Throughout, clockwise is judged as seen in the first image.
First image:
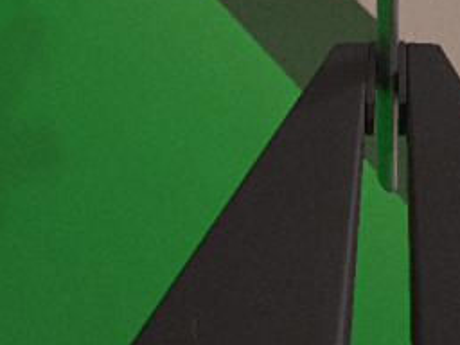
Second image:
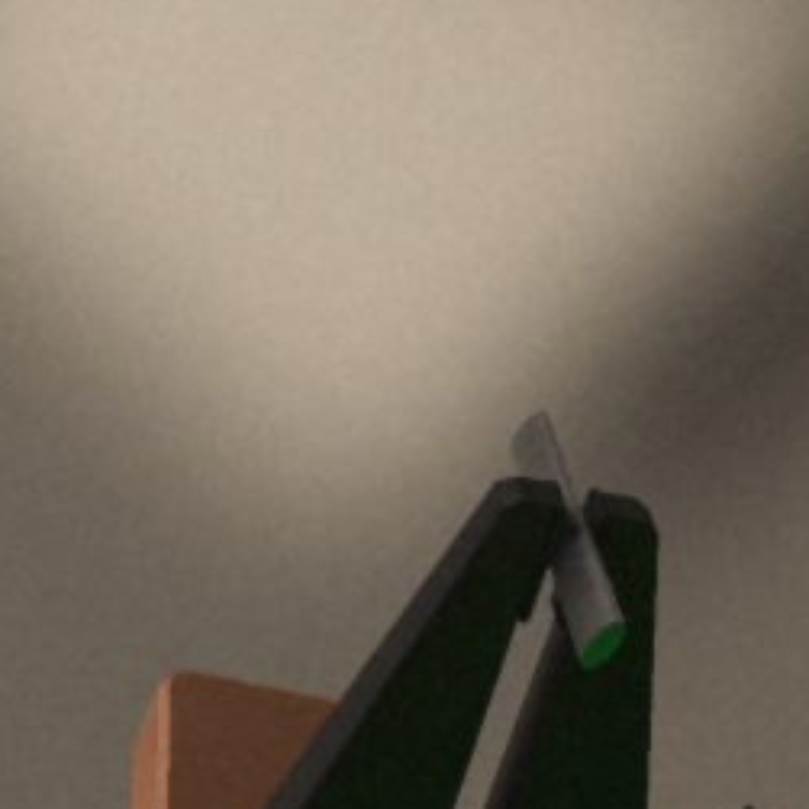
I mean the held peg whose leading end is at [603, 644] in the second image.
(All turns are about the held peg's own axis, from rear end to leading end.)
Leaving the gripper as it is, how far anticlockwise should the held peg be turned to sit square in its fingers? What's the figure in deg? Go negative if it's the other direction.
-15
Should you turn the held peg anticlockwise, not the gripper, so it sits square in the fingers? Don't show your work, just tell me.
No
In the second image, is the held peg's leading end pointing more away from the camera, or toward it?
Toward
